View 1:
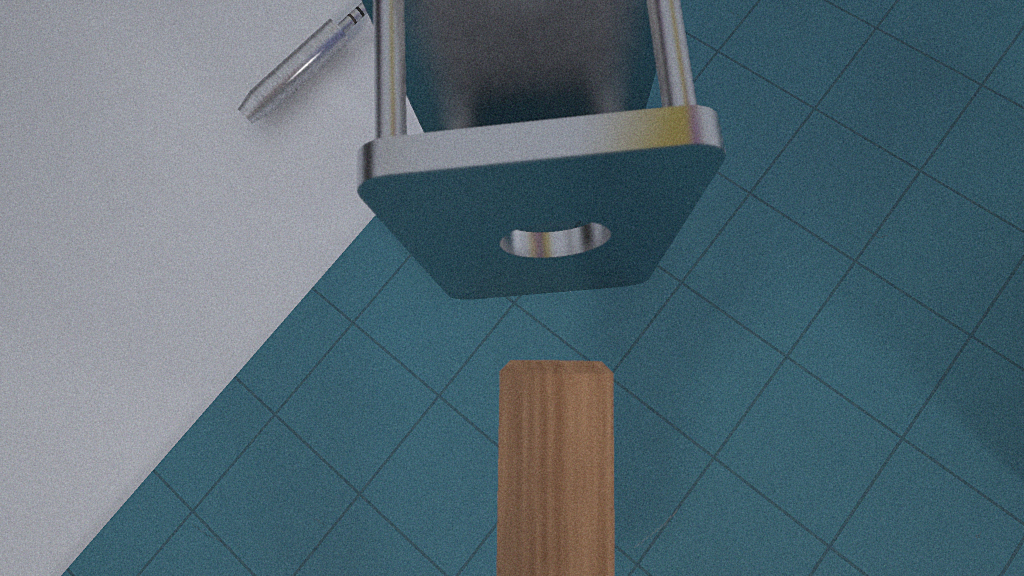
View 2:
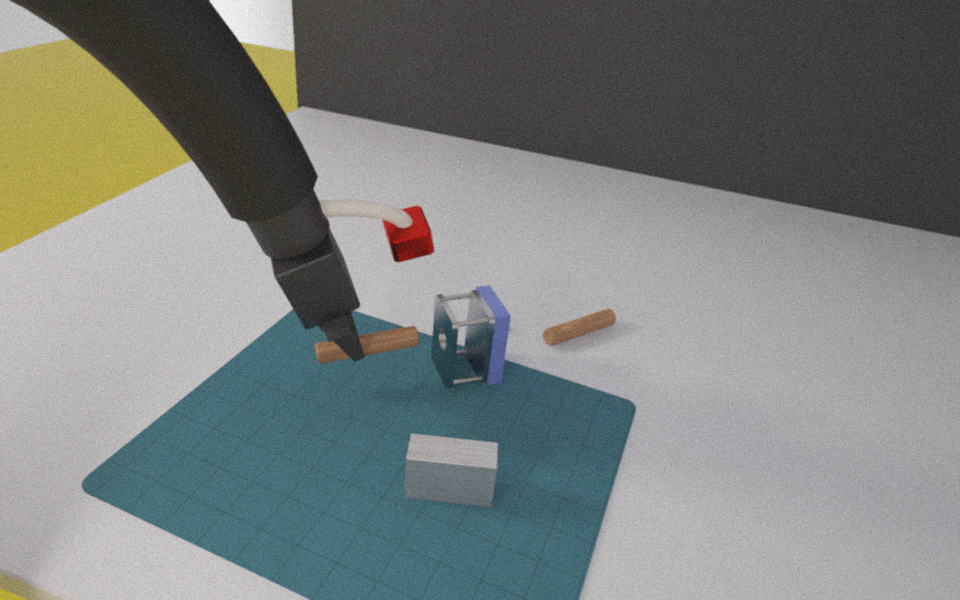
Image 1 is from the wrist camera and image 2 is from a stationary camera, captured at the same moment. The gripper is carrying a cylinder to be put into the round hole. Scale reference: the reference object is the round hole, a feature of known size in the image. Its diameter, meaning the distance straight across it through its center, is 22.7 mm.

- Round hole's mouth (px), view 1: (555, 240)
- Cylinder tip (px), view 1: (555, 360)
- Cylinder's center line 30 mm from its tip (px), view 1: (555, 532)
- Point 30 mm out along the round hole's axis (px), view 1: (568, 388)
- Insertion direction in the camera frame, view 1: [-0.07, -0.97, 0.23]
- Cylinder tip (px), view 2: (417, 335)
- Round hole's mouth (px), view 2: (442, 339)
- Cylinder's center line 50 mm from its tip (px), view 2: (366, 344)
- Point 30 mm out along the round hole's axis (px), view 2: (413, 343)
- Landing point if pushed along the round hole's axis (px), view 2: (442, 331)
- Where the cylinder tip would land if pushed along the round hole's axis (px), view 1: (544, 228)
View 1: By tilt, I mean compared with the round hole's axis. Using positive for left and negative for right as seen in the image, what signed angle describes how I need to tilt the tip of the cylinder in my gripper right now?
5°
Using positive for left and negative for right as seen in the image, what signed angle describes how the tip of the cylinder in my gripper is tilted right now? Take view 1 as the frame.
-5°
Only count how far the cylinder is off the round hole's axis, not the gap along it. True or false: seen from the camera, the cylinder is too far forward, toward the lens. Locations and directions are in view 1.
True
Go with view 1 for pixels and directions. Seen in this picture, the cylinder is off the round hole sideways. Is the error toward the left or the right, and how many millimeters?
Toward the left, 1.8 mm
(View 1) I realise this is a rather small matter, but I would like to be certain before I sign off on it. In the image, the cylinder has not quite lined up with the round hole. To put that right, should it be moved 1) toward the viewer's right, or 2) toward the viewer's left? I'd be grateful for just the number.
1
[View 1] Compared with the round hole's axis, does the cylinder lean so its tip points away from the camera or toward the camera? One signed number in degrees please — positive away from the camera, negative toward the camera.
-7
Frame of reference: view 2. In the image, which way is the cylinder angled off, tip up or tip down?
Tip up
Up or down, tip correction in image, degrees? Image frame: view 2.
Down 2°
